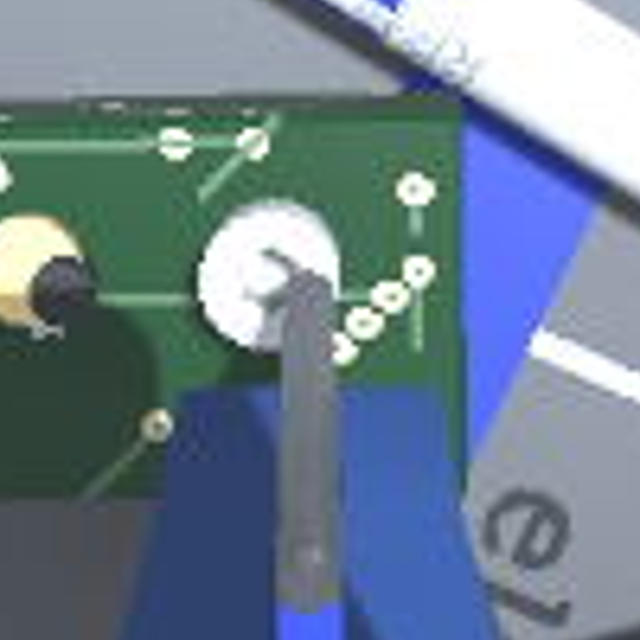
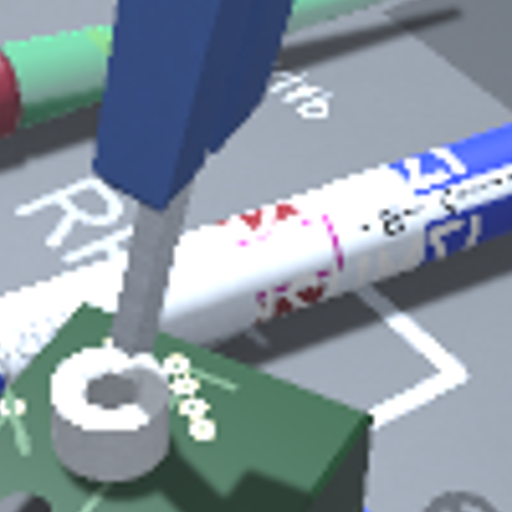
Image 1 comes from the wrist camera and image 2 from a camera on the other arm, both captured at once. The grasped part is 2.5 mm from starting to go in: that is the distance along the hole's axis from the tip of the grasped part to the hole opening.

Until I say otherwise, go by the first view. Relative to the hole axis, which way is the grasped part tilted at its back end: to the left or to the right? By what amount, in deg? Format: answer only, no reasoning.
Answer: right, 1.2 degrees

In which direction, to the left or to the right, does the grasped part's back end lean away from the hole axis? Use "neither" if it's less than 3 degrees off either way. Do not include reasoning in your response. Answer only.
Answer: neither

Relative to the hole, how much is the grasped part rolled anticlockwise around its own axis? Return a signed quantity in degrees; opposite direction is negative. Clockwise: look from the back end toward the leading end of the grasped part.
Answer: -0.6

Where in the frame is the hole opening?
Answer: [269, 282]

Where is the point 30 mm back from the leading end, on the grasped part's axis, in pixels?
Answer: [309, 536]

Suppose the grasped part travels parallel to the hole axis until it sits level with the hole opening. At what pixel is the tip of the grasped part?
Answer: [310, 285]

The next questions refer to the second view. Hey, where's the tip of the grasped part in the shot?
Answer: [130, 342]

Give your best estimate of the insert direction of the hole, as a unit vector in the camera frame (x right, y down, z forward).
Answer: [-0.02, 0.72, 0.70]

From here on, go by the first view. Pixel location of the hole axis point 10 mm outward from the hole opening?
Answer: [262, 318]

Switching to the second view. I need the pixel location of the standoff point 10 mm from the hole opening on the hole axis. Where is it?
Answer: [109, 280]

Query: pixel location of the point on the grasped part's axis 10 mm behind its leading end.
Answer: [154, 241]

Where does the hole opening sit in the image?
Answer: [110, 387]

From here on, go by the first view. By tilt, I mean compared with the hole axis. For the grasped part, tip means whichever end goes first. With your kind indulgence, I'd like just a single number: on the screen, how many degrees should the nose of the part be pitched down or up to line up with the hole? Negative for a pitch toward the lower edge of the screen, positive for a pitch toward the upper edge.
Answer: -9.7°

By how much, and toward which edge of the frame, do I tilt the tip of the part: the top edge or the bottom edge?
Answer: 9.7° toward the bottom edge

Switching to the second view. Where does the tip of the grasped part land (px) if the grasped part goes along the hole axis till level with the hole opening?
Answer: [130, 368]

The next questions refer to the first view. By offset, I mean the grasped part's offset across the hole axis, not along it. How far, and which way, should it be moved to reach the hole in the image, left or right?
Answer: 2 mm left

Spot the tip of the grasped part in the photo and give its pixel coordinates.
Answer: [309, 293]

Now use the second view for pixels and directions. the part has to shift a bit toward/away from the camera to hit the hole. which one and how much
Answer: toward, 2 mm
